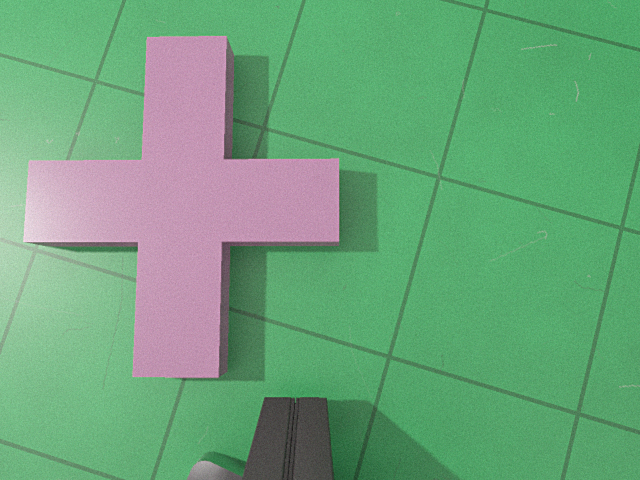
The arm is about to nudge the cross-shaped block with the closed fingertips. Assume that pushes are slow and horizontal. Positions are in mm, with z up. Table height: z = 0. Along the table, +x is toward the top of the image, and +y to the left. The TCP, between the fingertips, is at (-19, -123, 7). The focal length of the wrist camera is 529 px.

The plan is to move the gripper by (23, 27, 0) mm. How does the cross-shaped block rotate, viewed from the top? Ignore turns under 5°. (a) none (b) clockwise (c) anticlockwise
b
